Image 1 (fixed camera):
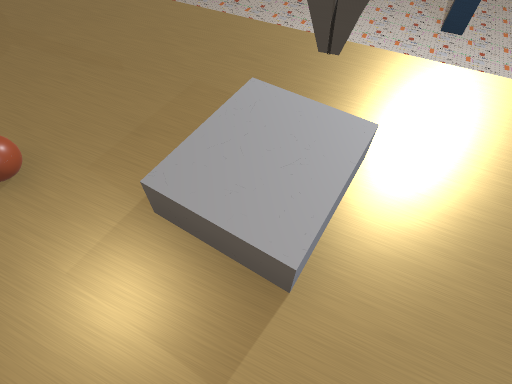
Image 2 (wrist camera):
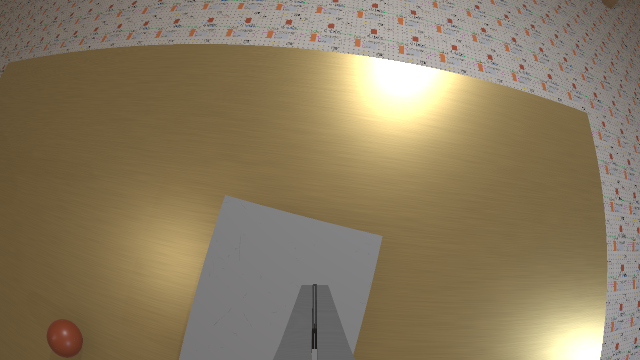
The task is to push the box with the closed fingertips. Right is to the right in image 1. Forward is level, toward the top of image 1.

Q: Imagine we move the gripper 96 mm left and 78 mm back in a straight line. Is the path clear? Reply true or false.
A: true
